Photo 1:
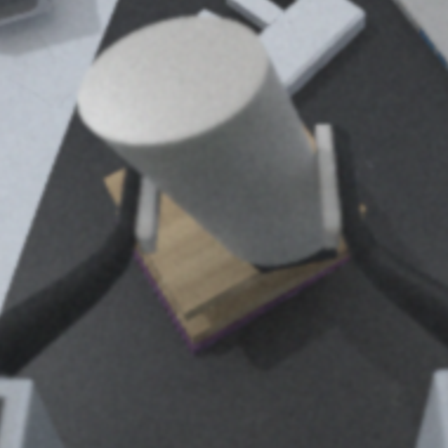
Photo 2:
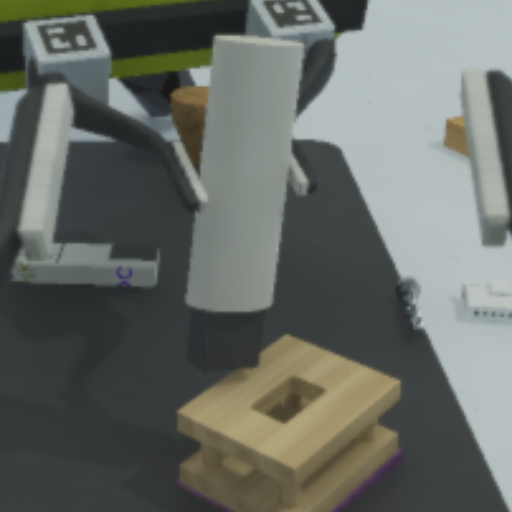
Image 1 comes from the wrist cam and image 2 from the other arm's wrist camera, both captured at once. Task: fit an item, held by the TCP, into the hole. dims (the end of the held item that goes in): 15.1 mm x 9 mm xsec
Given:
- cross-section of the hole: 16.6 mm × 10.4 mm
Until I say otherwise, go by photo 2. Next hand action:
Tilt the item's rear end 8° left and 13° to the near side, pivoting on its tip. Turn it 23° counterclockwise, as seen from its rear end. Move the item 15 mm right and 9 mm to the near side. Then guide it straight in.
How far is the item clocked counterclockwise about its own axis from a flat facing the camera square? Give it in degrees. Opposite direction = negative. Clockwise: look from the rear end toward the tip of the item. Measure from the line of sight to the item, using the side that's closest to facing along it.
+29
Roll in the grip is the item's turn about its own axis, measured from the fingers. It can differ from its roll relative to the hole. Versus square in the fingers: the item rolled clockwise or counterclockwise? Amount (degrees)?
counterclockwise, 8°
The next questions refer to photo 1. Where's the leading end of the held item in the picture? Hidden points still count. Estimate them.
(295, 244)
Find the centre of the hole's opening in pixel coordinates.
(236, 190)
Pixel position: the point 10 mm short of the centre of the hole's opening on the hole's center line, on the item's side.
(234, 165)
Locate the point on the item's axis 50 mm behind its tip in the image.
(229, 156)
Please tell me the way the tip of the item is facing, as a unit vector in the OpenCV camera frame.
[0.25, 0.24, 0.94]
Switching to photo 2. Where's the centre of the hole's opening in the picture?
(288, 398)
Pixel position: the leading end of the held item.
(222, 363)
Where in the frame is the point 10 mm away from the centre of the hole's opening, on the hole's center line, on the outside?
(288, 362)
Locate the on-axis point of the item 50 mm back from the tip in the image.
(246, 153)
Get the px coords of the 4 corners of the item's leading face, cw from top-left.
(186, 359), (240, 354), (257, 367), (202, 372)
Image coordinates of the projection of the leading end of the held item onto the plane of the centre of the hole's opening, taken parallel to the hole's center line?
(222, 377)
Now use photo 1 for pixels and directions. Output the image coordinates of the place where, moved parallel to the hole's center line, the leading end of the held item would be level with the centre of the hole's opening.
(295, 252)
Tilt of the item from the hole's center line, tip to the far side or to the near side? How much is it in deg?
far side, 10°
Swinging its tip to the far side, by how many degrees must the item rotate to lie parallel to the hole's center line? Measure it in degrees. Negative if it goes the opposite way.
-10
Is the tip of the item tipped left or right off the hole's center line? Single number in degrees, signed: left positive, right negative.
-12
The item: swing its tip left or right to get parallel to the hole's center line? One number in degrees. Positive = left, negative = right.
+12
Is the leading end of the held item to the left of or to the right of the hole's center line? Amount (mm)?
right, 11 mm
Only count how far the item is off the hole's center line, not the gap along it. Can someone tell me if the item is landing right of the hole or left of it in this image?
It's landing right of it.
